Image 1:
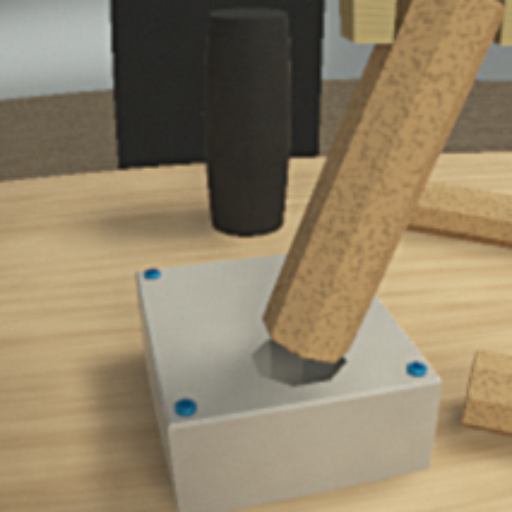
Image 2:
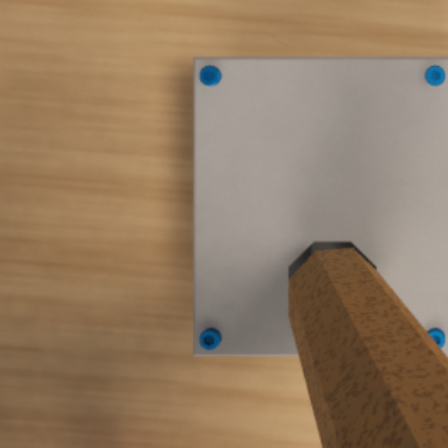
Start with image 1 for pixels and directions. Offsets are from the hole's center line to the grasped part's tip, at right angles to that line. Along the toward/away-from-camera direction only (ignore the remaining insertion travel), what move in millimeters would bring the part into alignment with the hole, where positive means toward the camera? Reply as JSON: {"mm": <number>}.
{"mm": 1}
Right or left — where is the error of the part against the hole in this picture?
Right
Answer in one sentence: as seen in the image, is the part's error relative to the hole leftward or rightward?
Its error is rightward.
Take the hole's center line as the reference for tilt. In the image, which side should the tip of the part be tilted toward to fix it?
Right
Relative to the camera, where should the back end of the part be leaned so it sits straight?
Toward the camera
